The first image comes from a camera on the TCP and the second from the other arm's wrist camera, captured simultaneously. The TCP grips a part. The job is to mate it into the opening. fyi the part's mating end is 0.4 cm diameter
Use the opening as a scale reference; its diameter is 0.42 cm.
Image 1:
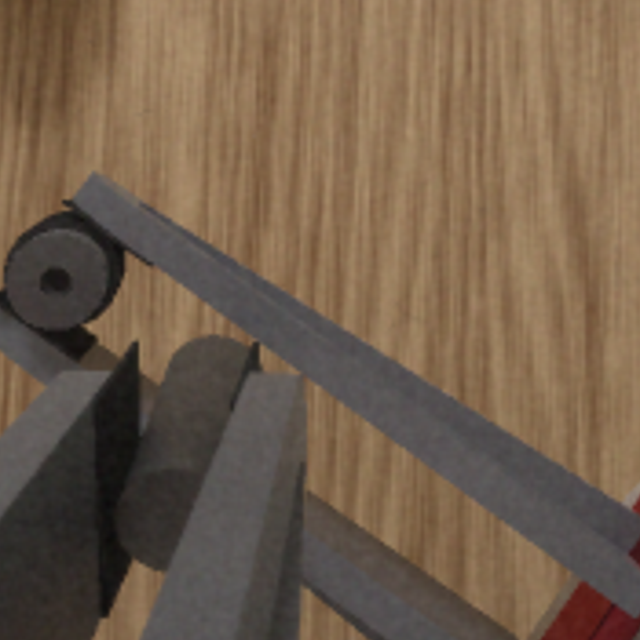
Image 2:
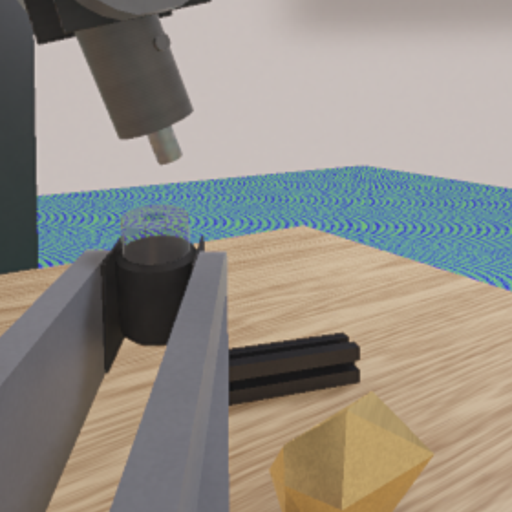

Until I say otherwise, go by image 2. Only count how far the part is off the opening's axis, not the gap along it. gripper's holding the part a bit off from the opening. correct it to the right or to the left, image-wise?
to the left
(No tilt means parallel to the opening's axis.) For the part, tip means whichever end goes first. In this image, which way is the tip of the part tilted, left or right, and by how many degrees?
Right, 18 degrees
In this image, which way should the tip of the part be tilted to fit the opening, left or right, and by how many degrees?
Left, 18 degrees
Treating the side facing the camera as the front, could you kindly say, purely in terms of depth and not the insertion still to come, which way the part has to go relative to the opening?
Toward the back
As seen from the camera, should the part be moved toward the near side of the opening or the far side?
far
